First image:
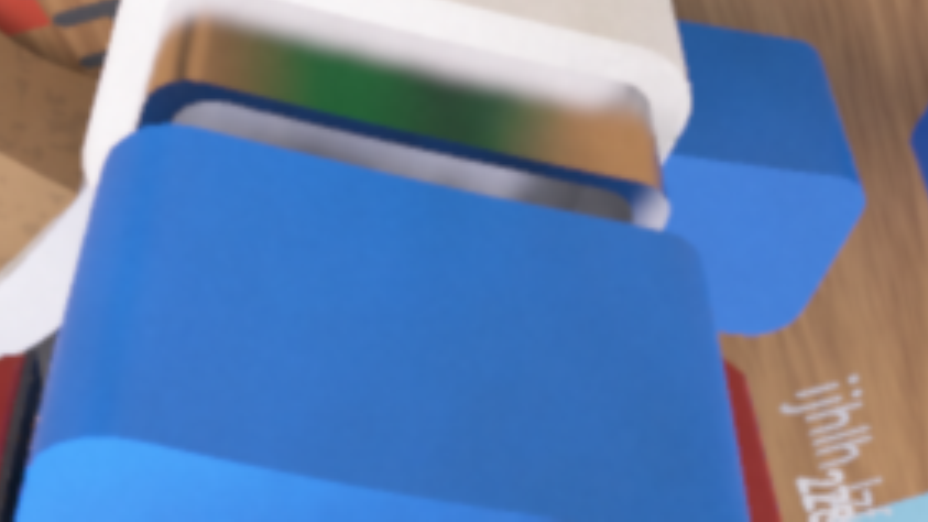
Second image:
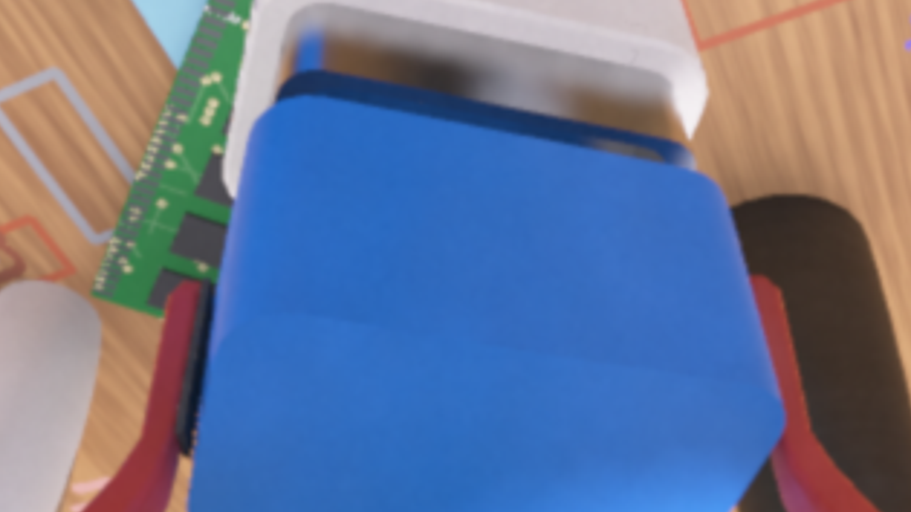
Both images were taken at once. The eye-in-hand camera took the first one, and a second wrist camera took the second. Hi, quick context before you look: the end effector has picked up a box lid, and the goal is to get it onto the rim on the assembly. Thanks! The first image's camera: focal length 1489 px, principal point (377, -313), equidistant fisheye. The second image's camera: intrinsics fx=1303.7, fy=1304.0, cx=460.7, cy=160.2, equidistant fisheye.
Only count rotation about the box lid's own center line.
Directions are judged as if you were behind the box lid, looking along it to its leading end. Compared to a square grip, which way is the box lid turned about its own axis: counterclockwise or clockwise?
clockwise
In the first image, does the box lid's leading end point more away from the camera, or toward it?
away
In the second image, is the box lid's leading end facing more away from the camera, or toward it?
away
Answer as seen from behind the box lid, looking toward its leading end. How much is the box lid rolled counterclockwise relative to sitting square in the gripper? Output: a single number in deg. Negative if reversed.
-16
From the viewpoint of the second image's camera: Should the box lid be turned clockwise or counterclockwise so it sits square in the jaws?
counterclockwise
